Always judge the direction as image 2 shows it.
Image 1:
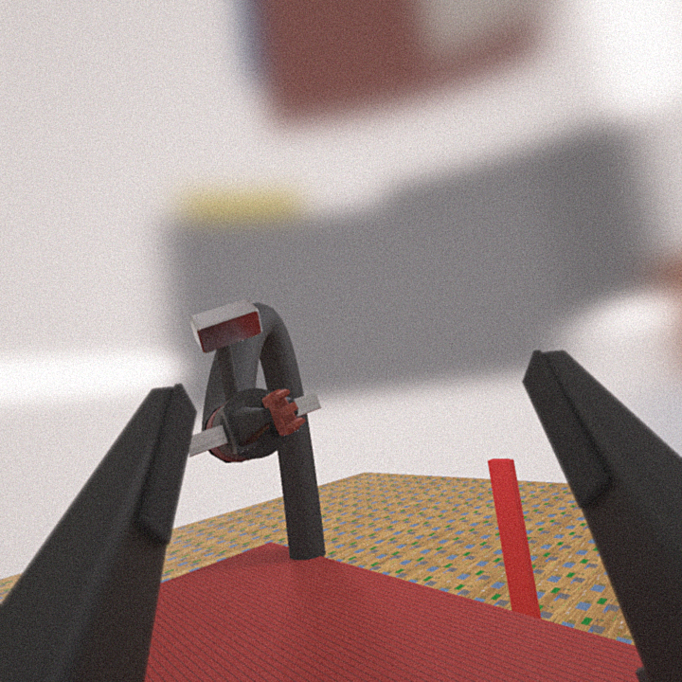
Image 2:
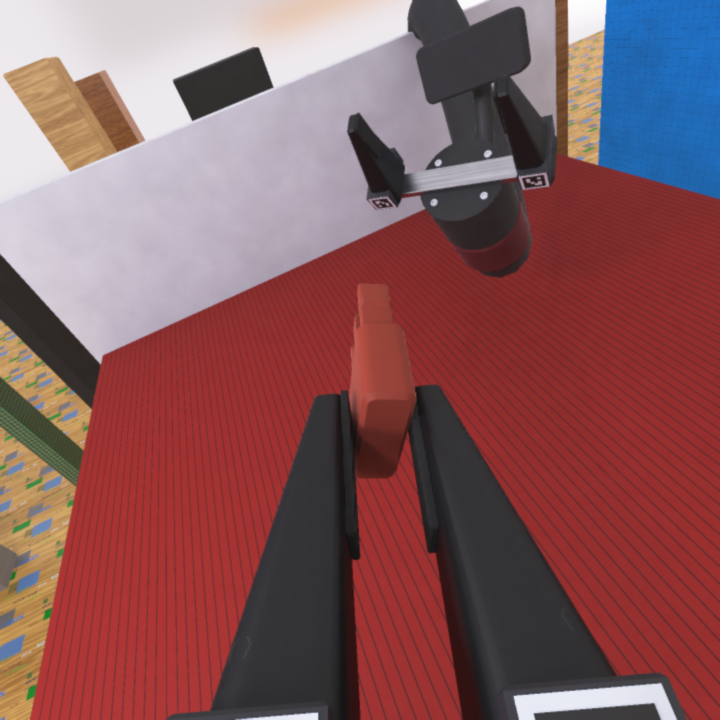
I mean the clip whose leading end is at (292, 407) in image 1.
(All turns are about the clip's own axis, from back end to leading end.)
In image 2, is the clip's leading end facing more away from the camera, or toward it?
away
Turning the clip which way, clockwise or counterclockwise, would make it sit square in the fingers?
counterclockwise
